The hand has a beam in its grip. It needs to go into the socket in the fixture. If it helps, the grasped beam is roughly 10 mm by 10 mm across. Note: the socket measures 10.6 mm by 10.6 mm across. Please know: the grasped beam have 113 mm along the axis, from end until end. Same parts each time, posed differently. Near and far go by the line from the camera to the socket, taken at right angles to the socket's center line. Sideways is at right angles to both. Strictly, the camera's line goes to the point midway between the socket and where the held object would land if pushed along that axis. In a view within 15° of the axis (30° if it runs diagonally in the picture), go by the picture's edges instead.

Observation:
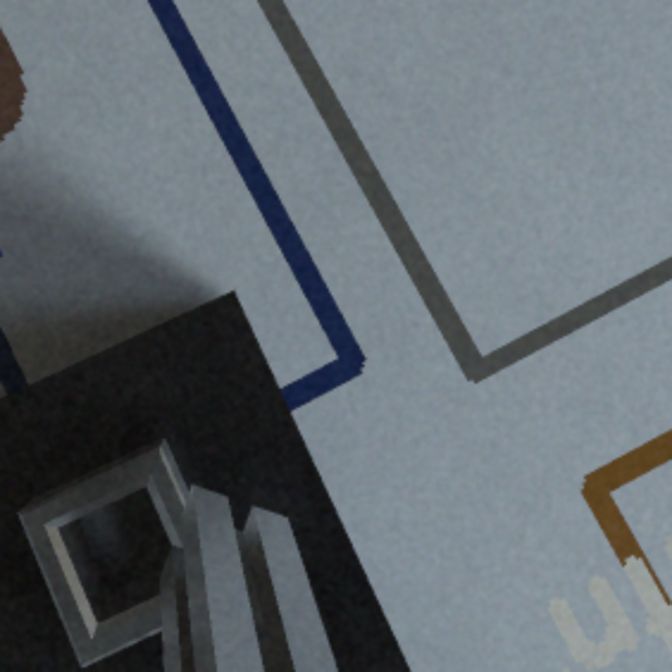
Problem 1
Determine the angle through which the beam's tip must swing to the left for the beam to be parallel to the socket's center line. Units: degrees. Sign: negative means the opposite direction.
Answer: -3
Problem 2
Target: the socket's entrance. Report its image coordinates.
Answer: (121, 556)
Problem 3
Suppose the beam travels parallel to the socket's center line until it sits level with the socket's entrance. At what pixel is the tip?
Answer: (222, 533)

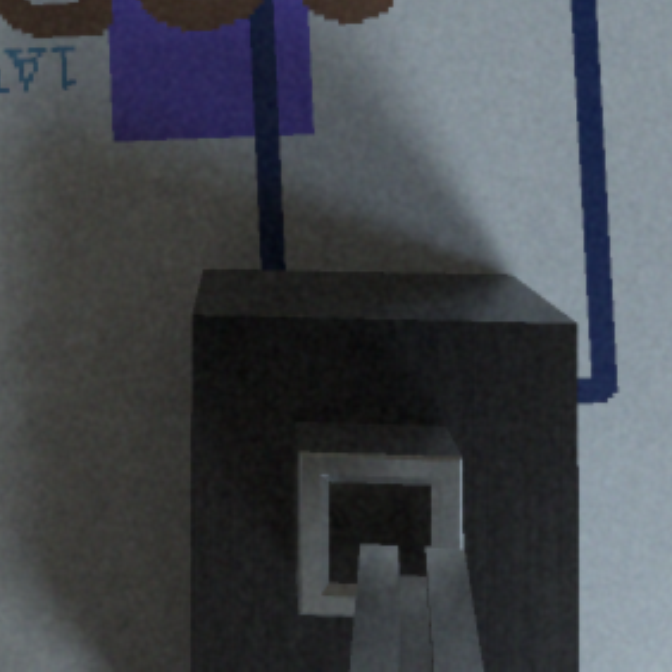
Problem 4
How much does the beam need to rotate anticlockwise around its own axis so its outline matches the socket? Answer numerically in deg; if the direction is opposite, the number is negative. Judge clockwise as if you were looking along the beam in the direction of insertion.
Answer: -1
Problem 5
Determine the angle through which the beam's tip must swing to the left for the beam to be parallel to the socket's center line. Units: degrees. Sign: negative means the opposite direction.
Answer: 5
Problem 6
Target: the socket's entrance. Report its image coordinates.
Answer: (380, 537)
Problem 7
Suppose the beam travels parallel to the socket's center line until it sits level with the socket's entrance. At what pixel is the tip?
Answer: (401, 562)

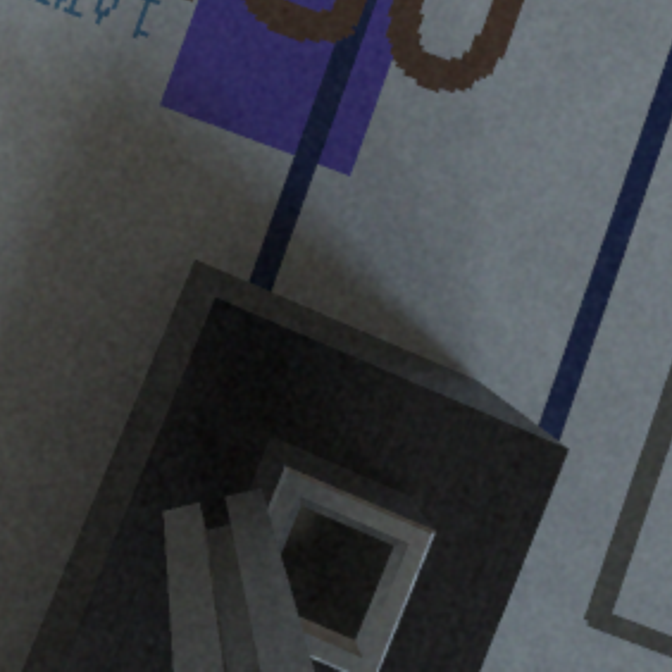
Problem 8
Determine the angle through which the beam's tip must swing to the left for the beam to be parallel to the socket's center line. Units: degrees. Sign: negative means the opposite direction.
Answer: 2
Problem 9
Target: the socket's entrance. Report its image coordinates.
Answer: (329, 576)
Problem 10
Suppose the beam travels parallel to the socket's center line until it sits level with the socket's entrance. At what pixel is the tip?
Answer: (218, 526)

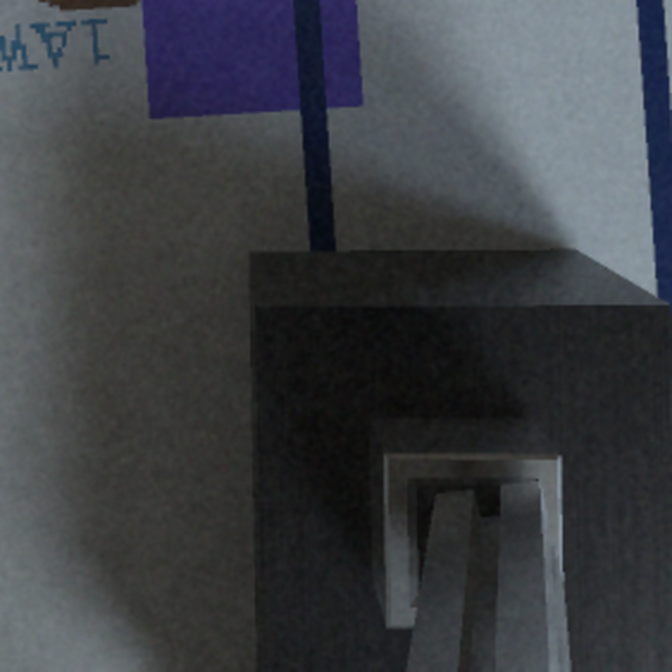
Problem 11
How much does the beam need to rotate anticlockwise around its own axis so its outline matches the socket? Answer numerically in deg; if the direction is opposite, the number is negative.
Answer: -12
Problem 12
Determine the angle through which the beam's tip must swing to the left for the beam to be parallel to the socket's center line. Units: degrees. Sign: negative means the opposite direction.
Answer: 11
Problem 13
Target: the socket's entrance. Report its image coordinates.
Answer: (473, 543)
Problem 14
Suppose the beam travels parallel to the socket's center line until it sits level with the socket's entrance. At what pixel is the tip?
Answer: (496, 534)

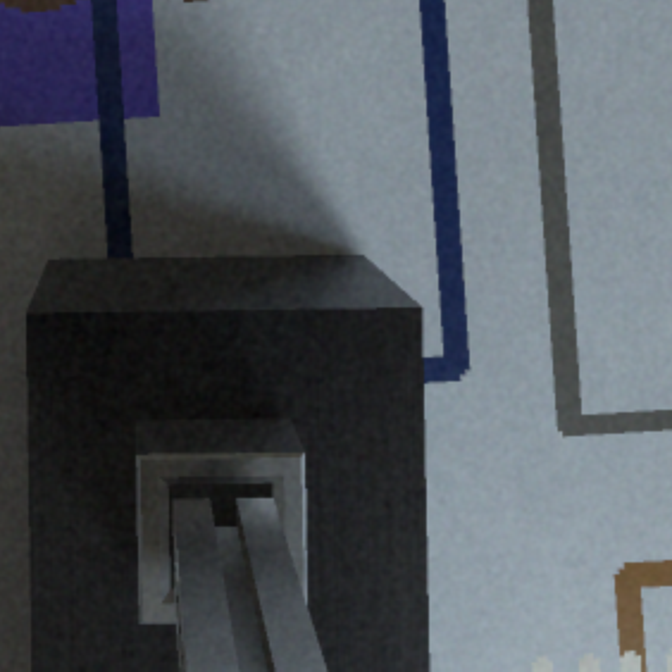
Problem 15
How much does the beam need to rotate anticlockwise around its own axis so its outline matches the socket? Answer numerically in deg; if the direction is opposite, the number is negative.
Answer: 0
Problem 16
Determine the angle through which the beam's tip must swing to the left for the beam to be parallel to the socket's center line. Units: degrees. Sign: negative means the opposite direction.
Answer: 0
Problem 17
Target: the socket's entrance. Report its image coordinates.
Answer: (222, 539)
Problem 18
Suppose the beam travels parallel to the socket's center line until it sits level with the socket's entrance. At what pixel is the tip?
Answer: (222, 539)

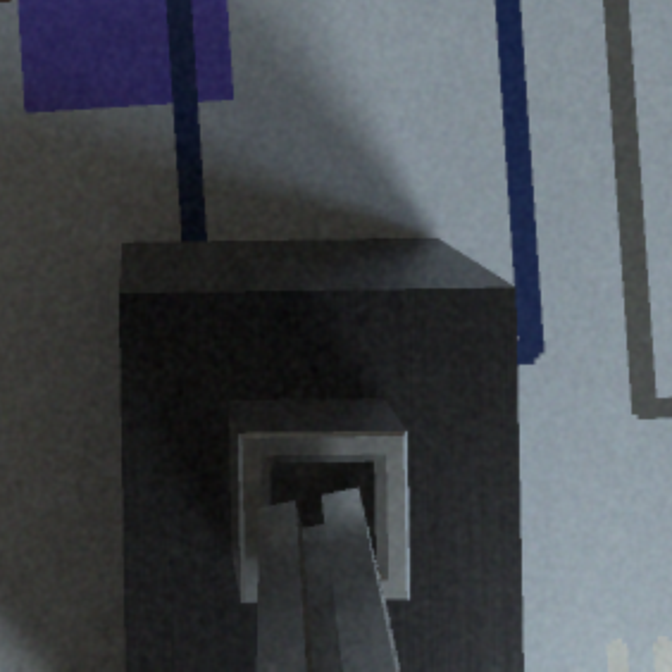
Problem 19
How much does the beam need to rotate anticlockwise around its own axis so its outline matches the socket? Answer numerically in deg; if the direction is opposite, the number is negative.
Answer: -13
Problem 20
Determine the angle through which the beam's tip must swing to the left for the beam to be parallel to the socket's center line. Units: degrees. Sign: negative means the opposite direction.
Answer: 5
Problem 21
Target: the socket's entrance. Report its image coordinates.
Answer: (324, 518)
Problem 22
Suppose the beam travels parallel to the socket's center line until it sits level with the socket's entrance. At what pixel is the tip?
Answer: (316, 536)

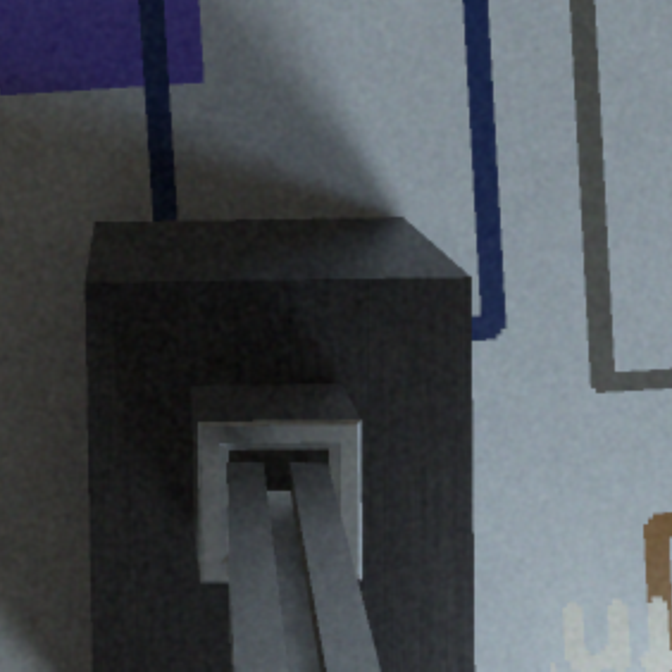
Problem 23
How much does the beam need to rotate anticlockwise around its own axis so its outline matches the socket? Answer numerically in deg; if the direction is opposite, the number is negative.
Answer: 0
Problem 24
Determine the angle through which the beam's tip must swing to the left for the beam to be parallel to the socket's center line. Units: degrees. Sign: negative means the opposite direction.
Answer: 3
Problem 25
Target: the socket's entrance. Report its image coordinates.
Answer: (280, 502)
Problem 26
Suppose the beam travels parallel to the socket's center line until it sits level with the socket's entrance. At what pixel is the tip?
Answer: (269, 483)

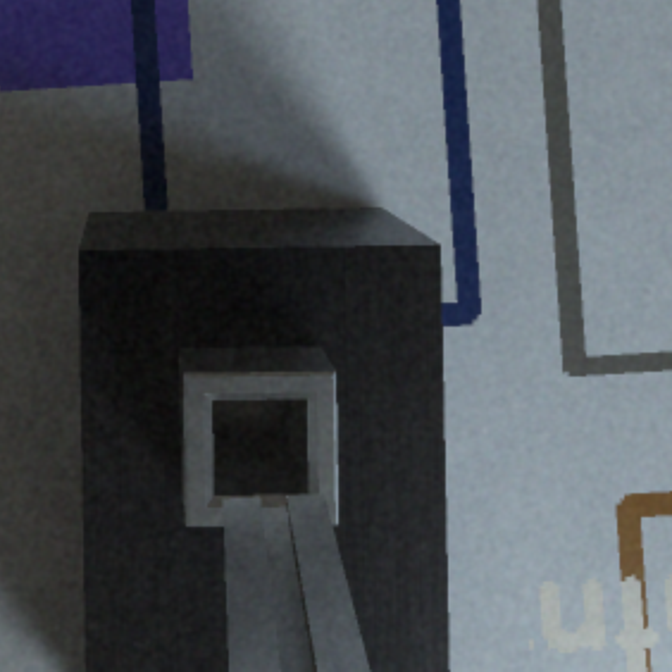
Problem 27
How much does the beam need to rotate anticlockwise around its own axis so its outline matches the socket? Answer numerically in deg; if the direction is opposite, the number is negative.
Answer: -3
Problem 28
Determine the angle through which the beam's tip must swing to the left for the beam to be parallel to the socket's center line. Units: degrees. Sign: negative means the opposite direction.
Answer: 3
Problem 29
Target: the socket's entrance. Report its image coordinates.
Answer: (261, 450)
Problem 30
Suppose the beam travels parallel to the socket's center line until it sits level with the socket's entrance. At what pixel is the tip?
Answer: (261, 491)
